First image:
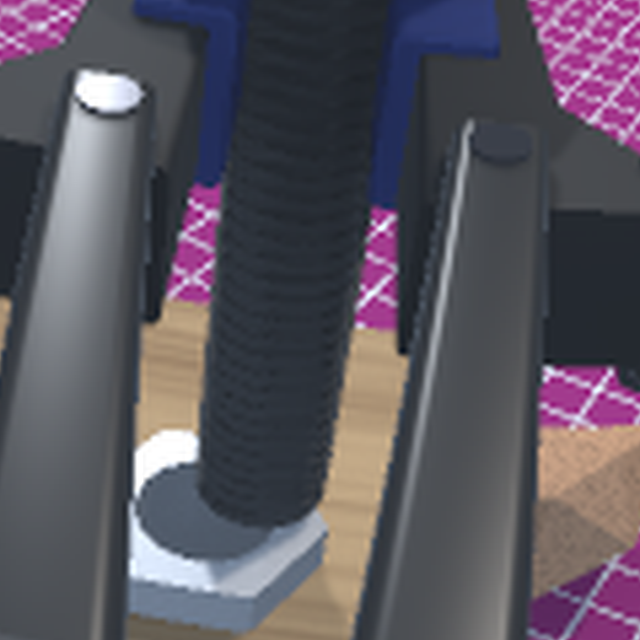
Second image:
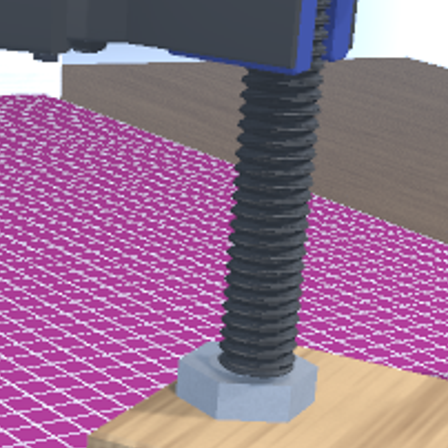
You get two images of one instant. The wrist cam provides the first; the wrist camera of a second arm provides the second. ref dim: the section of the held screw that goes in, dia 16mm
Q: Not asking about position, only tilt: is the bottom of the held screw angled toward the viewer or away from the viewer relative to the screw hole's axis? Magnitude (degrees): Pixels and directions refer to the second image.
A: 0°

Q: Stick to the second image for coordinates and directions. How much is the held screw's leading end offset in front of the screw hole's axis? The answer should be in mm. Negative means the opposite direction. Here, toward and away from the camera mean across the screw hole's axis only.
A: 7

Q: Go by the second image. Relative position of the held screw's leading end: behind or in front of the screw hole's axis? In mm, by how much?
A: 7 mm in front

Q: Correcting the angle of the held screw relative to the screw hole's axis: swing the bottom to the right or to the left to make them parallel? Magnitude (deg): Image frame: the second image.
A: 0°
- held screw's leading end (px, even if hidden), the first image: [259, 484]
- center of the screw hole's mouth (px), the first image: [205, 509]
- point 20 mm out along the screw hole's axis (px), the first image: [215, 405]
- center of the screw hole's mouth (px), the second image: [248, 362]
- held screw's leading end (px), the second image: [256, 365]
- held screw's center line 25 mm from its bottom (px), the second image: [267, 245]
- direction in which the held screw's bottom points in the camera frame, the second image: [-0.11, 0.91, 0.40]
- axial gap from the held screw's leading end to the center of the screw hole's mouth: 2 mm
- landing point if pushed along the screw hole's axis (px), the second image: [255, 374]
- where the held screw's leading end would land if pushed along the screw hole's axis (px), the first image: [258, 494]

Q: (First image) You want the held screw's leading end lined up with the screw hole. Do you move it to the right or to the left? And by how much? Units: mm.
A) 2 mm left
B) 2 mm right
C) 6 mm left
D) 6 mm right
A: C

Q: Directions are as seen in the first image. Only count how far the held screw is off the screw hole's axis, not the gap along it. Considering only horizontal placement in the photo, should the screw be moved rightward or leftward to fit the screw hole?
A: It should be moved leftward.

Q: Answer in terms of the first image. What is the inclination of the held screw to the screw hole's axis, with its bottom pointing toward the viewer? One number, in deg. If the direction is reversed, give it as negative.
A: 0
